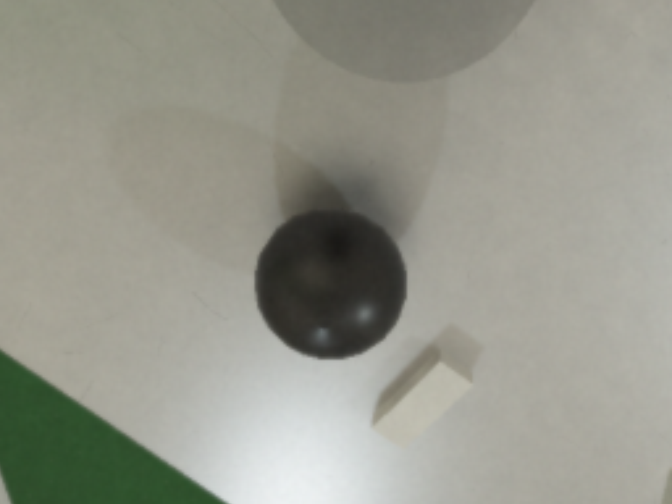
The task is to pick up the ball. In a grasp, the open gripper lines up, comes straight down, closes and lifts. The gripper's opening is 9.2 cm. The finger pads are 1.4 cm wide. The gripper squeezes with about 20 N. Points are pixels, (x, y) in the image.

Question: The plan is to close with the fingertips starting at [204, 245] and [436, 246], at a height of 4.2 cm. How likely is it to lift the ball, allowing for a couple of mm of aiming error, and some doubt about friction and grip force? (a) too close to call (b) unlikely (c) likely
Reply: a
